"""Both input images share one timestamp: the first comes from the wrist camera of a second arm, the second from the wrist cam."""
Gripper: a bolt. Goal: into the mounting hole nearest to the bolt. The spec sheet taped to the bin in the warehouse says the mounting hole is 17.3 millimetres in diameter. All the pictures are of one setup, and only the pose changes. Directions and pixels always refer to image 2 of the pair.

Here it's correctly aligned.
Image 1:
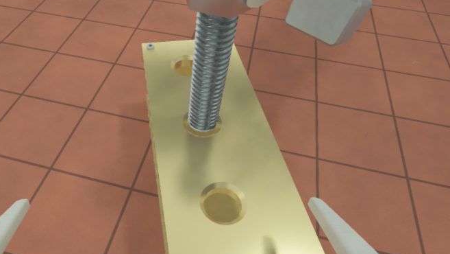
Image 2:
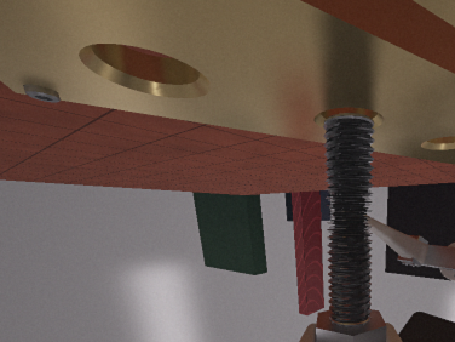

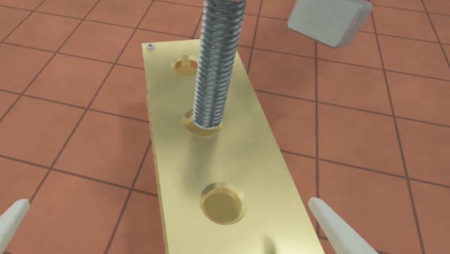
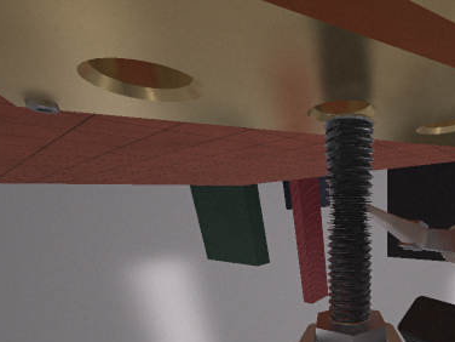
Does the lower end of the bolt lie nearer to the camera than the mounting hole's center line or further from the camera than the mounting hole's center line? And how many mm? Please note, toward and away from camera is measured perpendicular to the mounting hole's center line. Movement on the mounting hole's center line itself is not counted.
1 mm nearer
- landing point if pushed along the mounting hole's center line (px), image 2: (348, 111)

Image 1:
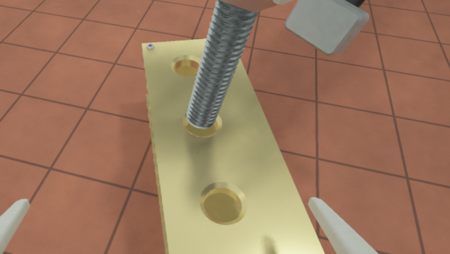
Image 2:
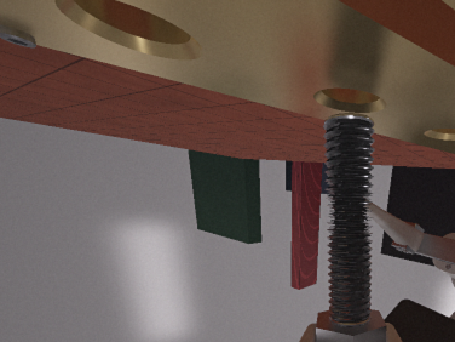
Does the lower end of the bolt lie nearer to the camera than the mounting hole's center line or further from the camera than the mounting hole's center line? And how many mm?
2 mm further
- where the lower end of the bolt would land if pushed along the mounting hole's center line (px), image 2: (350, 104)

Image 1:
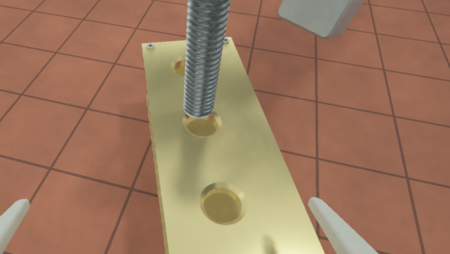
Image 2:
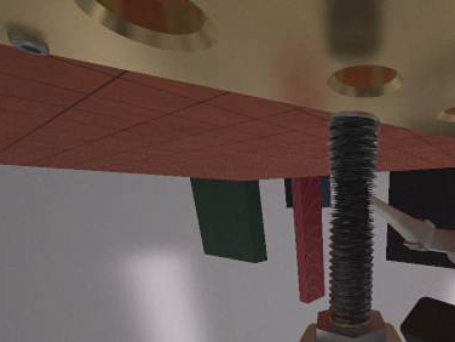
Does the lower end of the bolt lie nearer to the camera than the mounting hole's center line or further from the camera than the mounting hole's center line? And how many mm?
1 mm further
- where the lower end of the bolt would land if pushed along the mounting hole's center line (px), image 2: (353, 84)

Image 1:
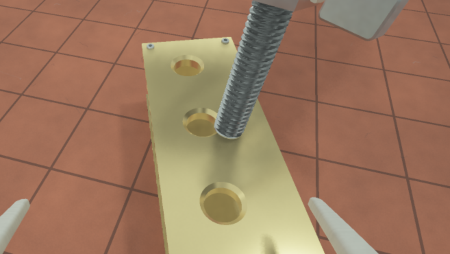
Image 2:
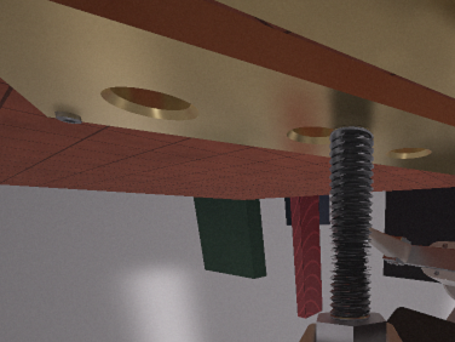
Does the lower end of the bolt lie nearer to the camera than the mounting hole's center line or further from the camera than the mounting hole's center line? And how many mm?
6 mm nearer
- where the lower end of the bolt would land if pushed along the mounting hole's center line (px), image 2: (351, 131)

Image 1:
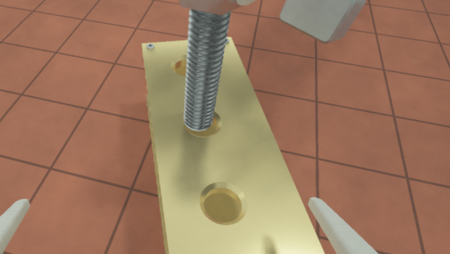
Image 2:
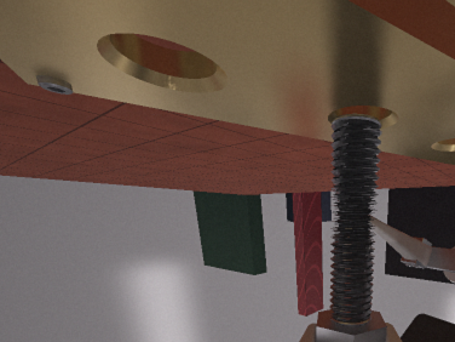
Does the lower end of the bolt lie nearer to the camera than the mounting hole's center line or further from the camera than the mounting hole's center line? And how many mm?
2 mm further
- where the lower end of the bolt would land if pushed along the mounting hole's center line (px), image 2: (356, 121)
